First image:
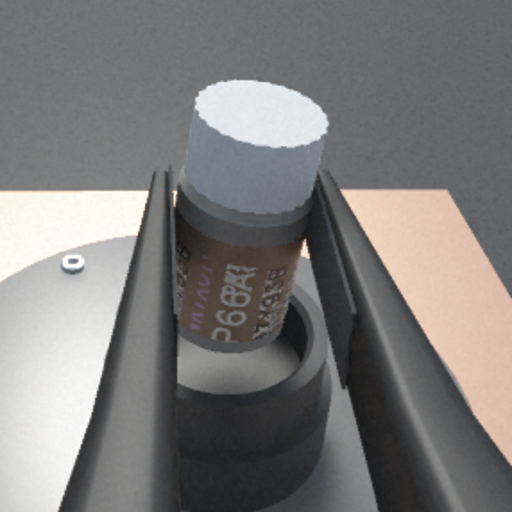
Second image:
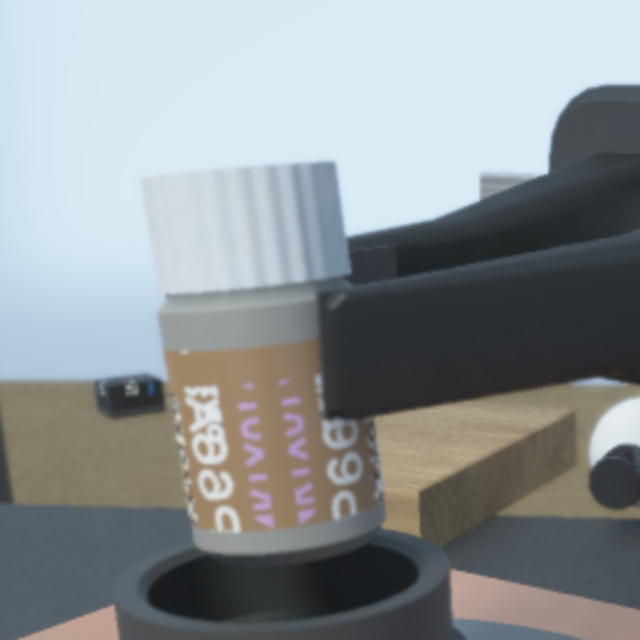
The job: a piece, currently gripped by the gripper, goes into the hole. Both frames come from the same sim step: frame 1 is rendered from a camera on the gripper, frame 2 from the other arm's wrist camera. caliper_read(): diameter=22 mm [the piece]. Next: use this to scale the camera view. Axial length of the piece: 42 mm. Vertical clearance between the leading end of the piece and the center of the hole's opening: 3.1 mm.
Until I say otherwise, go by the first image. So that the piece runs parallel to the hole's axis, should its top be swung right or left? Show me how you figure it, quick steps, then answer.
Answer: Lower end at [219, 316]
30 mm back along its center line: [248, 176]
If it were straight, that would be at [232, 175]
The difference has a component of 16.2 px right
At about 6.23 px/mm, that's 16.2 / 6.23 = 2.6 mm
Its top leans asin(2.6 / 30) = 5° that way, so its lower end points left
So: Left
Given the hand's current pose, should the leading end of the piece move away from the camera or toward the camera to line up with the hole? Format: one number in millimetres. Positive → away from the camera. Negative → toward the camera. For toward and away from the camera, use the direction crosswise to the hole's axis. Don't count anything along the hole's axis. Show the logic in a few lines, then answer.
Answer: The first image: lower end at [219, 316], hole at [221, 324]
The second image: lower end at [294, 544], hole at [284, 572]
Let g be the gap along the axis, d the offset away from the first image's camera, and s the offset to the right in the first image
s ≈ -0.4 mm
In the first image it looks 1.3 mm out along the axis: 0.74 g + 0.67 d = 1.3
In the second image it looks 3.1 mm out along the axis: 0.95 g - 0.17 d + 0.26 s = 3.1
Solving: g = 3.1 mm, d = -1.5 mm
So: 1.5
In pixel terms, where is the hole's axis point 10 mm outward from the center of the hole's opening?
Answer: [225, 281]
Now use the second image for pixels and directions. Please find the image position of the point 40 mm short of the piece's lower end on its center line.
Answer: [242, 189]
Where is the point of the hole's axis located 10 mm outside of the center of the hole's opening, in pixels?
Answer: [277, 489]
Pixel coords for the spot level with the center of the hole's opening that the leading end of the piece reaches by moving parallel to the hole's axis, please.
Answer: [296, 569]
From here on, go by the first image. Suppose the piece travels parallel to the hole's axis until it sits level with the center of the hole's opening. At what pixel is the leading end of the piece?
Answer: [218, 329]
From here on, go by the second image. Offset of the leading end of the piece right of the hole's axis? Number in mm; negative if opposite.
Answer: 1.4
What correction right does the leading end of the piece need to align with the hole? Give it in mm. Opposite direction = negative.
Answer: -1.4
